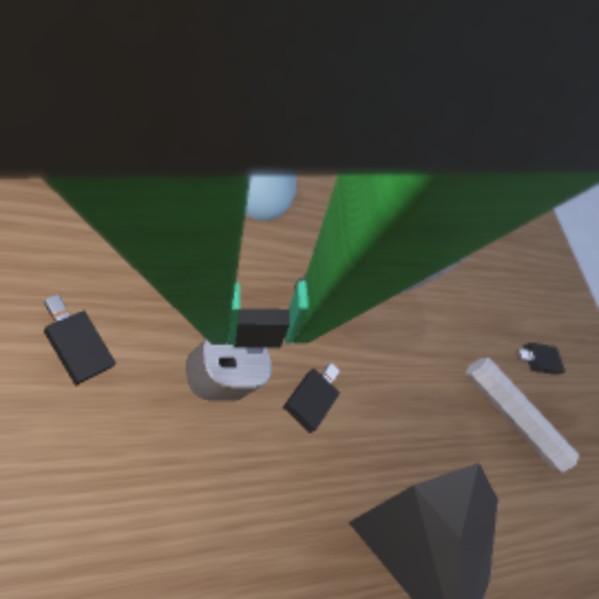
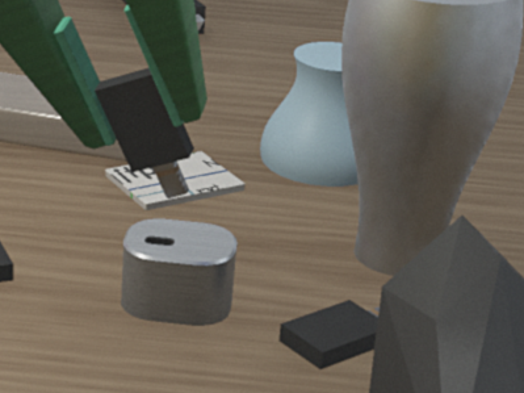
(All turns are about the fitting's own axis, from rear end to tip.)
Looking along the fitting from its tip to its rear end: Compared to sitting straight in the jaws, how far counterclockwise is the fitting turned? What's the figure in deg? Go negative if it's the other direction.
2
